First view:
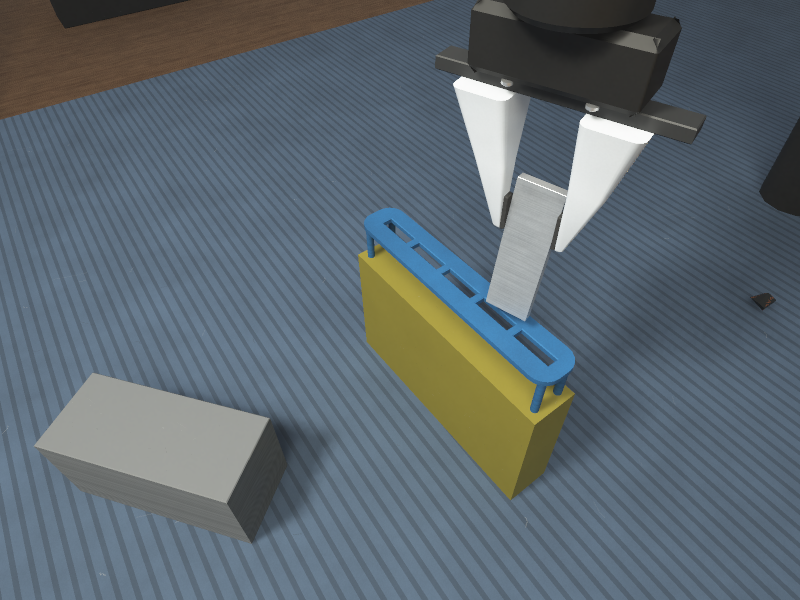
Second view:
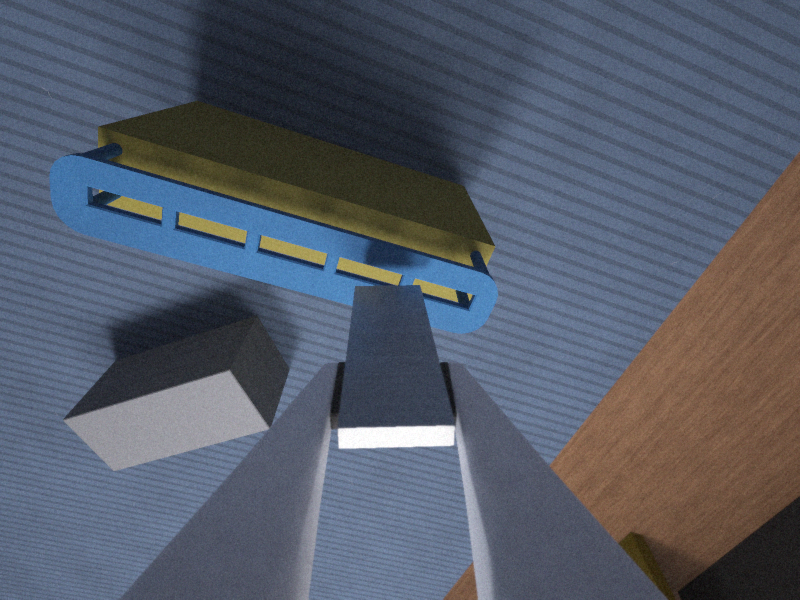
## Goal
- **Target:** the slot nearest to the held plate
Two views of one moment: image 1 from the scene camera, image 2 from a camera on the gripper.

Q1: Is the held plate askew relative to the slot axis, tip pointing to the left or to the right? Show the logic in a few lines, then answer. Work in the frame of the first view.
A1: Tip at [507, 308]
50 mm back along its center line: [529, 234]
If it were straight, that would be at [520, 239]
The difference has a component of 7.9 px to the right
At about 2.13 px/mm, that's 7.9 / 2.13 = 3.7 mm
Its rear end leans asin(3.7 / 50) = 4° that way, so its tip points to the left
=> Left
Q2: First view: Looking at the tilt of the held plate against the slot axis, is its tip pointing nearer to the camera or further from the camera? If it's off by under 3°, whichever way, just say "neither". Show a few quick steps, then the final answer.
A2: If it were straight, the held plate would be seen about 42° from end-on
It's seen about 48° from end-on
Its rear end leans 48 - 42 = 6° further from the camera, so its tip points nearer to the camera
=> Nearer
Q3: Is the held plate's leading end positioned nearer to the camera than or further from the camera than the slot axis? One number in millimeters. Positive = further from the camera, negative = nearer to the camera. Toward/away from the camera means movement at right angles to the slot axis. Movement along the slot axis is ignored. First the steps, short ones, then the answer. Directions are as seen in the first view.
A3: The first view: tip at [507, 308], slot at [495, 313]
The second view: tip at [387, 291], slot at [369, 274]
Let g be the gap along the axis, d the offset away from the first view's camera, and s the offset to the right in the first view
s ≈ 6.0 mm
In the first view it looks 3.3 mm out along the axis: 0.67 g + 0.75 d - 0.01 s = 3.3
In the second view it looks 5.7 mm out along the axis: 0.45 g - 0.79 d - 0.42 s = 5.7
Solving: g = 10.2 mm, d = -4.6 mm
=> -4.6
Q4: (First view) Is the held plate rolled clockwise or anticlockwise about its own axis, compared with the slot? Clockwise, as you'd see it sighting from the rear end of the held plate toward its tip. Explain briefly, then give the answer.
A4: Across its tip, its midline runs from [488, 299] to [527, 319]
Matched to the slot, that would run from [491, 296] to [523, 322]
So it's rolled about 17° anticlockwise
=> Anticlockwise
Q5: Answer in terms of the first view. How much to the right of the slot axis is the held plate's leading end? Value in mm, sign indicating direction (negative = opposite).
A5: +6.0
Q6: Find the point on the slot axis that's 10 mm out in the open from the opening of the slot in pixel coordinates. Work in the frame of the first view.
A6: [497, 301]
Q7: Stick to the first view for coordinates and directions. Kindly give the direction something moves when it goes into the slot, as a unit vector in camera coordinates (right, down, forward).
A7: [0.02, 0.68, 0.73]
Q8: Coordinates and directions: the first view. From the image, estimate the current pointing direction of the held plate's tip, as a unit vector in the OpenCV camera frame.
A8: [-0.08, 0.73, 0.68]
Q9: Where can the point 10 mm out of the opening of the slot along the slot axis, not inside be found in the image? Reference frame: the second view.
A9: [368, 286]
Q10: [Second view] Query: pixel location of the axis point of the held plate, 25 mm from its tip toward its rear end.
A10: [389, 322]
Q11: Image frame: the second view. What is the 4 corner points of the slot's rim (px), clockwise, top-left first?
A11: [339, 257], [403, 275], [397, 290], [335, 273]
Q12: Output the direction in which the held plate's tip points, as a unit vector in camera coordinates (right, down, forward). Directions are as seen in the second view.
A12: [-0.04, -0.39, 0.92]
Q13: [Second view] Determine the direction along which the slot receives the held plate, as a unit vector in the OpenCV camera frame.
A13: [0.00, -0.49, 0.87]
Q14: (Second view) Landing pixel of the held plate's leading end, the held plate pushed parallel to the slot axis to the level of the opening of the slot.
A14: [388, 279]
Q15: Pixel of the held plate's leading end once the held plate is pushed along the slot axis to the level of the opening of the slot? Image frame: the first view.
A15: [504, 321]
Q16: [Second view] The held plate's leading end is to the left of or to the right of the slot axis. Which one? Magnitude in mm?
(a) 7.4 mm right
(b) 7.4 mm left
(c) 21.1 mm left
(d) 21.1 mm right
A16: a
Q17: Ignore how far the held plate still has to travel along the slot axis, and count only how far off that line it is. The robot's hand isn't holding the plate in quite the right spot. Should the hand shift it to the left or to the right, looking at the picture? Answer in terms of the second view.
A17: It should shift it to the left.
